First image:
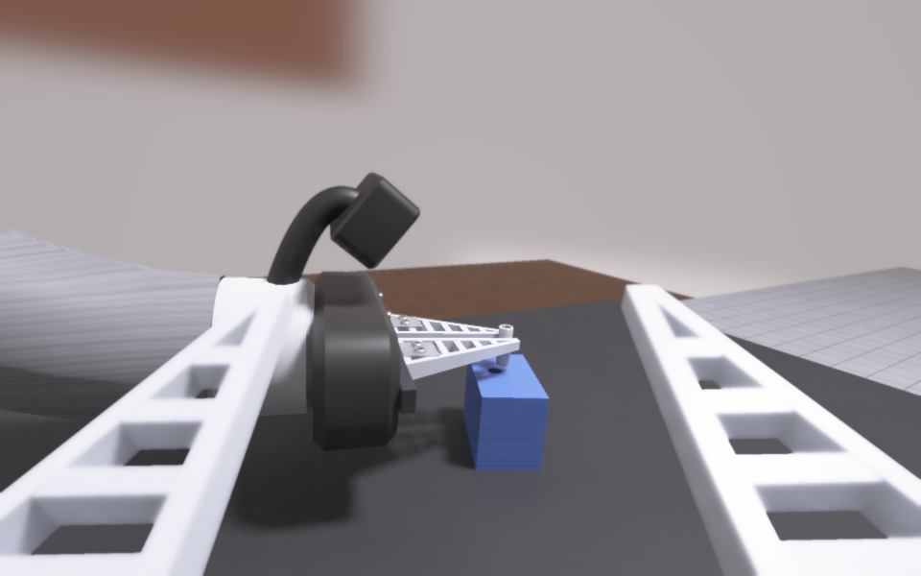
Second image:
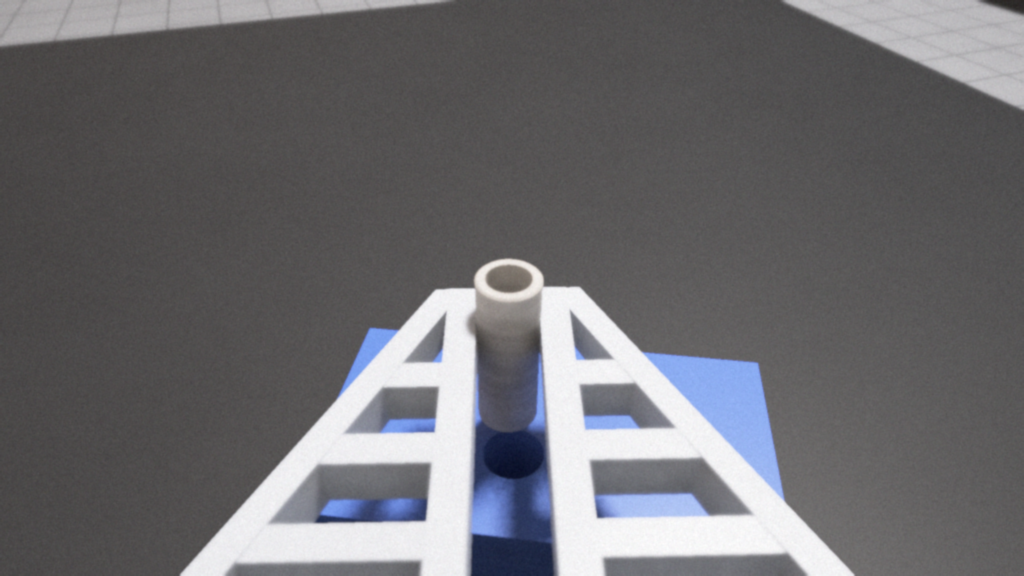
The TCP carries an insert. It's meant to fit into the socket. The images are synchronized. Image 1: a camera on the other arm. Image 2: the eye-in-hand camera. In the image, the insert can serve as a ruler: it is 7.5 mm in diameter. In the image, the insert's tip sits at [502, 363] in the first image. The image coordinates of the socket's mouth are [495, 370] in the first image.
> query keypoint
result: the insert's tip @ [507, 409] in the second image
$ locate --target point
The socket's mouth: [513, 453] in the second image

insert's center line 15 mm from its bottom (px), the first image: [505, 337]
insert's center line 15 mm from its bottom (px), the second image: [508, 319]
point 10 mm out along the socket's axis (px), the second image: [512, 398]
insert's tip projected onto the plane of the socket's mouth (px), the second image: [508, 427]
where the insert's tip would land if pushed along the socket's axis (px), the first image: [502, 369]
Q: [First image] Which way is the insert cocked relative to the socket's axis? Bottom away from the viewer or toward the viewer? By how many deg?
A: away, 1 deg
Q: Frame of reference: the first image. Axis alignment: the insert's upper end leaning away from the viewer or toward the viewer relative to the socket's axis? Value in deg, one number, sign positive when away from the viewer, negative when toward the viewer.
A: -1
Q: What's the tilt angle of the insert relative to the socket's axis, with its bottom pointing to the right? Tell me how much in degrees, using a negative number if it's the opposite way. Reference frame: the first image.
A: 0
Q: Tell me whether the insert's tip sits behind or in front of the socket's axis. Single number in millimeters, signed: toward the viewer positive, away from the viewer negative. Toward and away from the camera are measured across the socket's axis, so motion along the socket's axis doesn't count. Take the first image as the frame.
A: -2.1
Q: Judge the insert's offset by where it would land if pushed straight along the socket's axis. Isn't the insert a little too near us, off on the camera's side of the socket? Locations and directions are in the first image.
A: No
